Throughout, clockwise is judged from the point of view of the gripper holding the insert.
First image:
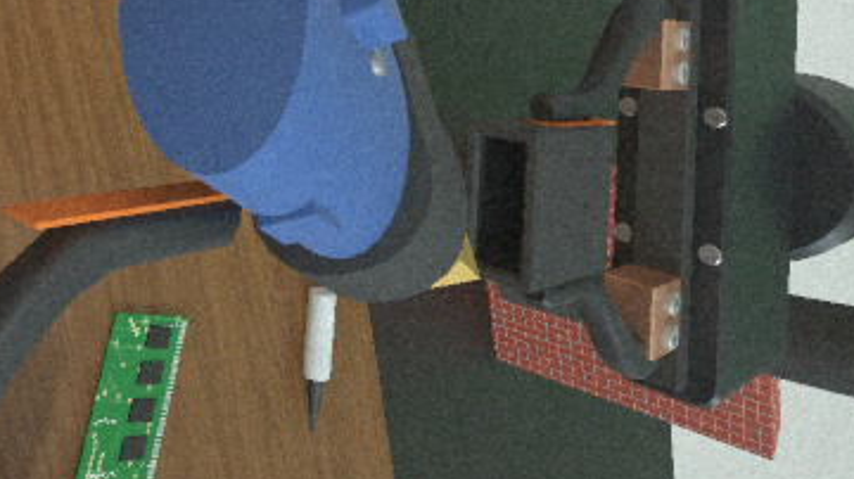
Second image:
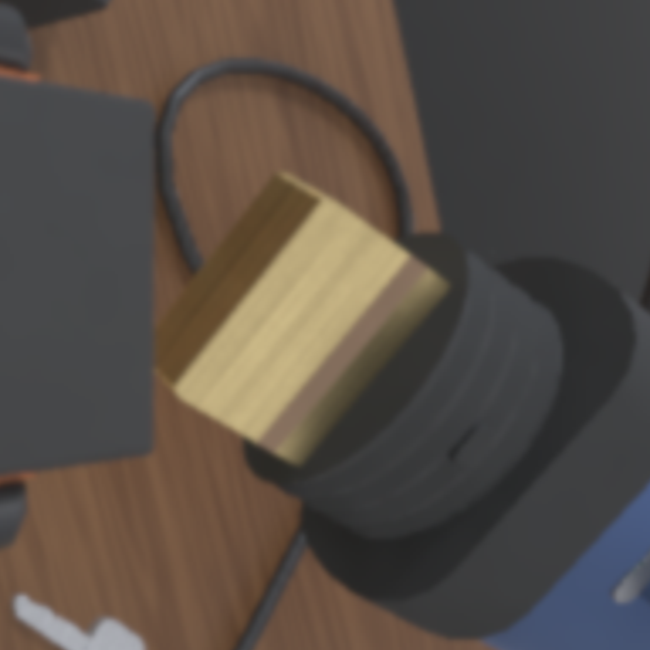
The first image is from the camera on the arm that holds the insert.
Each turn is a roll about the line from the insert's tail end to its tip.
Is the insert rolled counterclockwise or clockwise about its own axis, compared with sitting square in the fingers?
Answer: counterclockwise
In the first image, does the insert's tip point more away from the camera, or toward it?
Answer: away
